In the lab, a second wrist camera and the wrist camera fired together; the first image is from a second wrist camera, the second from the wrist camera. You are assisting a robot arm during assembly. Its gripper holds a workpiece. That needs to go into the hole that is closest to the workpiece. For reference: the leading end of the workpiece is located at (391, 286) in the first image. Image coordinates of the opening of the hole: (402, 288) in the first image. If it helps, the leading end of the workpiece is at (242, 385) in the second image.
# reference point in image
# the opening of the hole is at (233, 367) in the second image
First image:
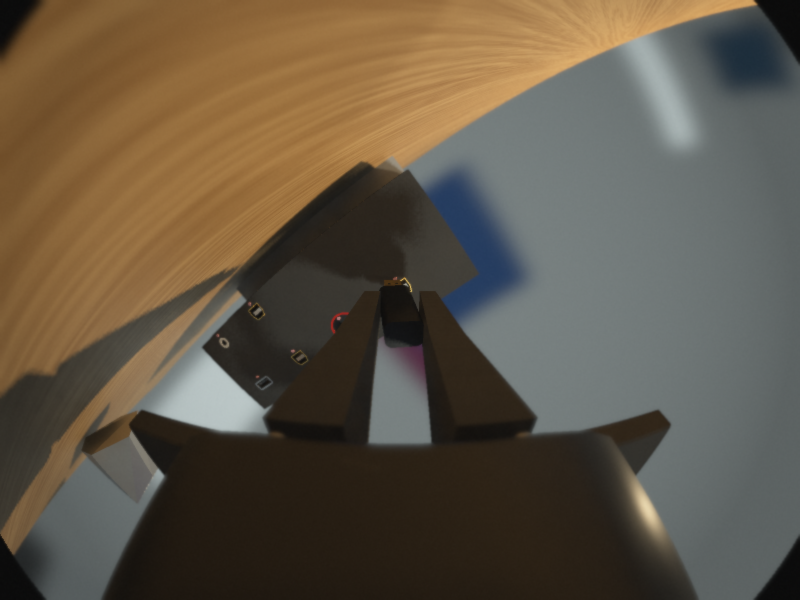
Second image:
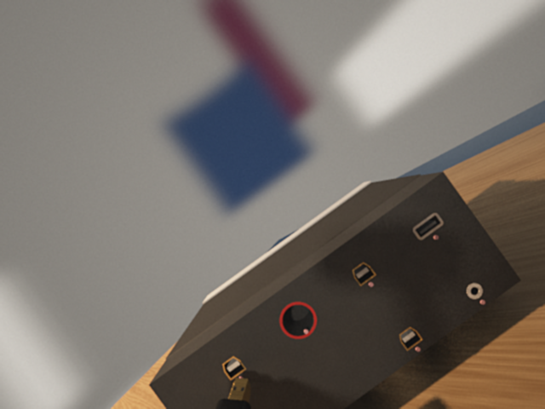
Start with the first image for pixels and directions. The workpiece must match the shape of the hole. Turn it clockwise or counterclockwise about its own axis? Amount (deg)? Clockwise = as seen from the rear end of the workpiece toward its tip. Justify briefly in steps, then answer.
Across its tip, its midline runs from (384, 286) to (399, 286)
Matched to the hole, that would run from (385, 291) to (398, 281)
So it's rolled about 36° clockwise
So: 36 deg counterclockwise
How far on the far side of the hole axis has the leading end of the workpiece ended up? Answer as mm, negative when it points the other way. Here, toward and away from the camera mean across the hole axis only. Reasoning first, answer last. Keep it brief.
The first image: tip at (391, 286), hole at (402, 288)
The second image: tip at (242, 385), hole at (233, 367)
Let g be the gap along the axis, d the offset away from the first image's camera, and s the offset to the right in the first image
s ≈ -5.4 mm
In the first image it looks -1.3 mm out along the axis: 0.36 g + 0.93 d + 0.05 s = -1.3
In the second image it looks 5.6 mm out along the axis: 0.63 g - 0.75 d + 0.2 s = 5.6
Solving: g = 6.4 mm, d = -3.6 mm
So: -3.6
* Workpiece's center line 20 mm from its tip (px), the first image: (396, 302)
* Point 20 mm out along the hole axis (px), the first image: (403, 303)
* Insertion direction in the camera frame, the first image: [-0.01, -0.39, 0.92]
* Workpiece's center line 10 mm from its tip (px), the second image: (235, 406)
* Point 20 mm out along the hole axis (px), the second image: (223, 406)
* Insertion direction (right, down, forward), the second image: [0.00, 0.00, 1.00]
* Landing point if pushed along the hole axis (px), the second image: (244, 374)
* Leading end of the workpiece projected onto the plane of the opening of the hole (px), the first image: (392, 282)
